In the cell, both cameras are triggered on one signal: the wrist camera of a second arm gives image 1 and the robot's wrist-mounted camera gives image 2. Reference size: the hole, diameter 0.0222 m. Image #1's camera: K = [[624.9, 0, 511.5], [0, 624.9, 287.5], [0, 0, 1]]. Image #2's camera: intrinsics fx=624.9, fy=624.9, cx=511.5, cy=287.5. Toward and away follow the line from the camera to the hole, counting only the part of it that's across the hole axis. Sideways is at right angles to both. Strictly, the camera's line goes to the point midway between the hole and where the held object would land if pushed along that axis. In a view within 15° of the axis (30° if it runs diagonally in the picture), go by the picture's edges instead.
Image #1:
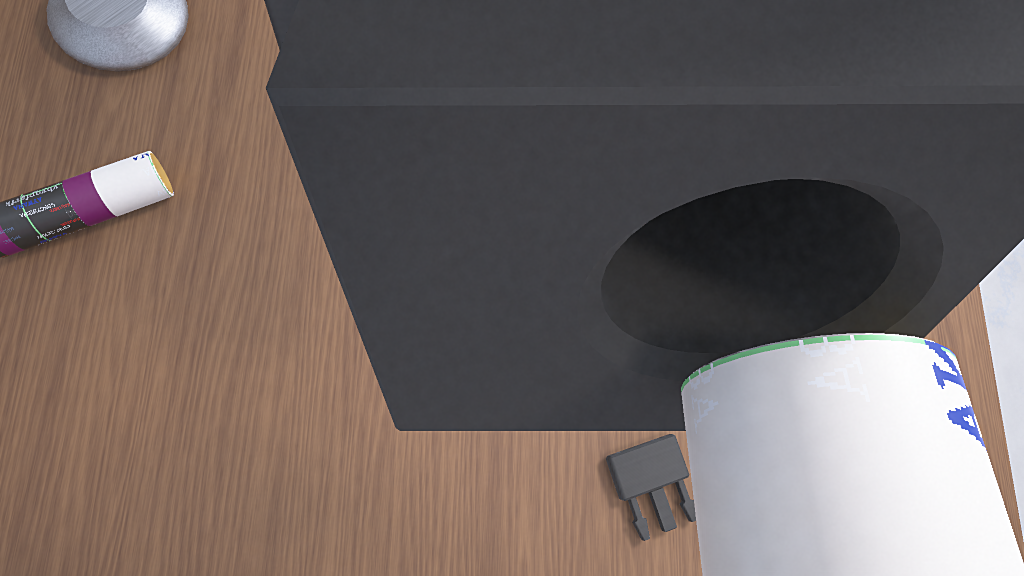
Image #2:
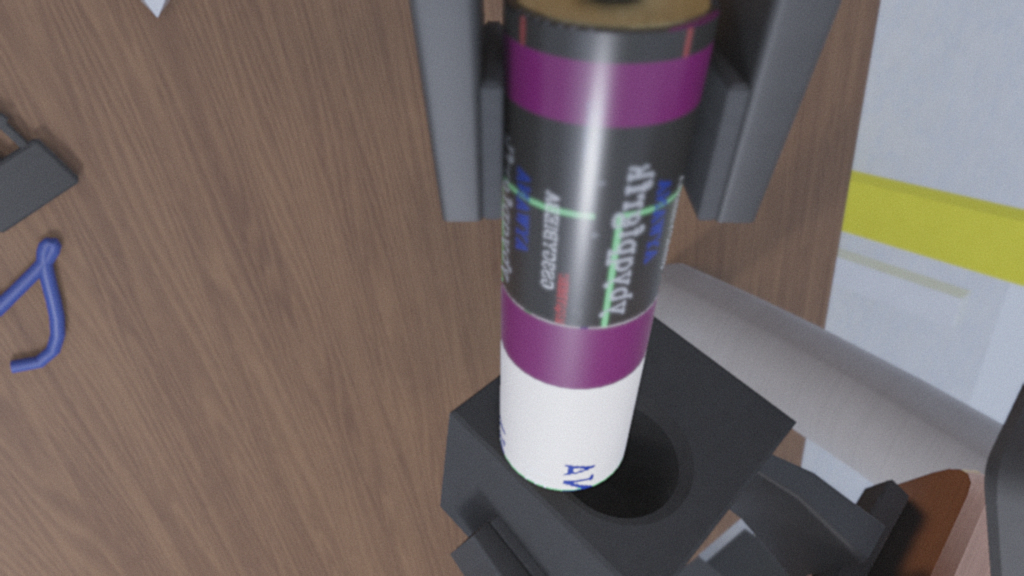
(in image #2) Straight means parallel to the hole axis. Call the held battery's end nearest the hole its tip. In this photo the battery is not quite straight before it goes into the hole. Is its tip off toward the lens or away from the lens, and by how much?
Toward the lens, 4°

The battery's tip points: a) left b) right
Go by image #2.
b
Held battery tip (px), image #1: [807, 377]
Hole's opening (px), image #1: [748, 302]
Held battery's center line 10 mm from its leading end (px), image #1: [834, 501]
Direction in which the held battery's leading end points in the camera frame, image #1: [0.01, -0.89, 0.45]
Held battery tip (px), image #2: [562, 436]
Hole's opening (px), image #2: [619, 450]
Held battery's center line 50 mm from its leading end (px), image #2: [590, 175]
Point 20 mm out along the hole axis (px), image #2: [653, 385]
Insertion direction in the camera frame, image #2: [-0.13, 0.68, 0.72]
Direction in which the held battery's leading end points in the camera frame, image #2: [-0.01, 0.77, 0.64]
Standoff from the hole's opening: 2 mm
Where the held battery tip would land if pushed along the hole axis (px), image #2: [559, 443]
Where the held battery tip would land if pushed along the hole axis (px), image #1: [800, 354]
